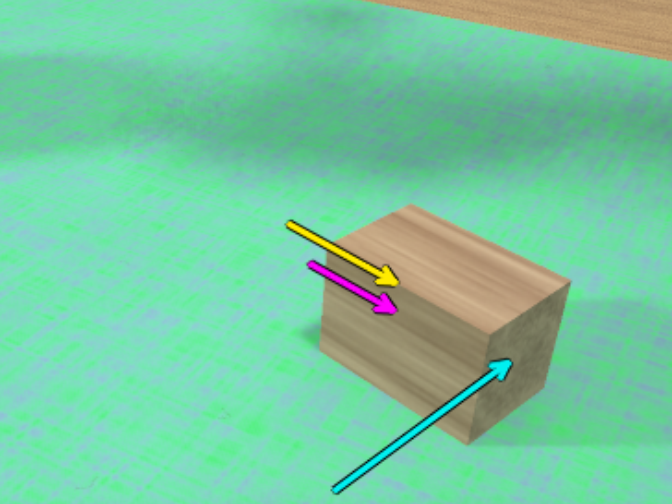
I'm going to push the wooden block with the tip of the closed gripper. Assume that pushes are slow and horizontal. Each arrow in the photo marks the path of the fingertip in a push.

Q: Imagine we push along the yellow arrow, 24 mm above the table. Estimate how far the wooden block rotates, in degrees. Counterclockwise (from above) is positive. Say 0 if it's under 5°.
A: 10
